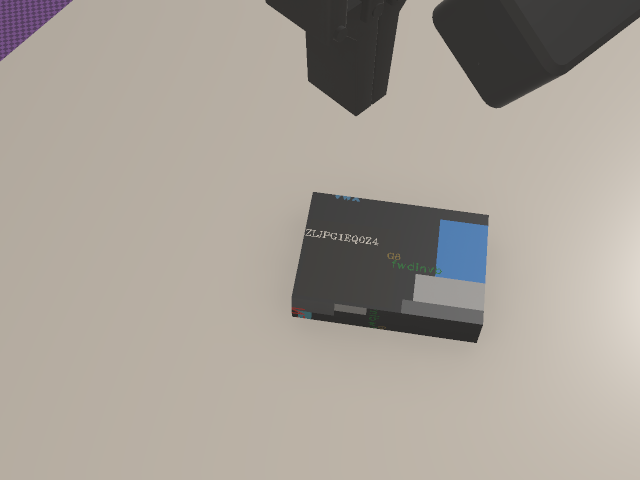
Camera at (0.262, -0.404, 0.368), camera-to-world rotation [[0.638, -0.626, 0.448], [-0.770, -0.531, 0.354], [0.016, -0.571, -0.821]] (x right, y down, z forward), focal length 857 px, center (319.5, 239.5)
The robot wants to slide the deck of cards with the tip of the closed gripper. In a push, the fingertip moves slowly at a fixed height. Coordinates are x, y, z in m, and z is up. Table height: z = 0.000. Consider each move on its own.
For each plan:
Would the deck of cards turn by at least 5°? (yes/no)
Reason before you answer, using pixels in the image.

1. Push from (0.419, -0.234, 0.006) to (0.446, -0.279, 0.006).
Center of mass: (392, 264)
Path: (246, 277) to (350, 291)
Looking along the push, its line passes 0.017 m right of the center of mass.
Pushing on the right turns it counterclockwise.
Answer: yes

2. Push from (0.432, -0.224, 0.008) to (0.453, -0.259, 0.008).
Center of mass: (392, 264)
Path: (247, 246) to (328, 257)
The line of the push goes through the center of mass.
That leaves almost no lever to turn it.
Answer: no

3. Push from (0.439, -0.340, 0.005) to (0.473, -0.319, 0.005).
Center of mass: (392, 264)
Path: (442, 373) to (448, 300)
Looking along the push, its line passes 0.030 m right of the center of mass.
Pushing on the right turns it counterclockwise.
Answer: yes

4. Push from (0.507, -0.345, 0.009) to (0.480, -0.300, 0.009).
Center of mass: (392, 264)
Path: (531, 280) to (426, 266)
Looking along the push, its line passes 0.002 m right of the center of mass.
That leaves almost no lever to turn it.
Answer: no

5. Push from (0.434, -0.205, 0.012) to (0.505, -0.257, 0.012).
Center of mass: (392, 264)
Path: (223, 219) to (387, 188)
Looking along the push, its line passes 0.045 m left of the center of mass.
Pushing on the left turns it clockwise.
Answer: yes

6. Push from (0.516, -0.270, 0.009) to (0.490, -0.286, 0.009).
Center of mass: (392, 264)
Path: (419, 192) to (414, 238)
Looking along the push, its line passes 0.010 m left of the center of mass.
Pushing on the left turns it clockwise.
Answer: yes

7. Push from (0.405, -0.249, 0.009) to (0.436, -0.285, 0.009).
Center of mass: (392, 264)
Path: (248, 307) to (348, 306)
Looking along the push, its line passes 0.024 m right of the center of mass.
Pushing on the right turns it counterclockwise.
Answer: yes

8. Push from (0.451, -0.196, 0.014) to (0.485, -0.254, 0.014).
Center of mass: (392, 264)
Path: (232, 189) to (361, 206)
Looking along the push, its line passes 0.030 m left of the center of mass.
Pushing on the left turns it clockwise.
Answer: yes
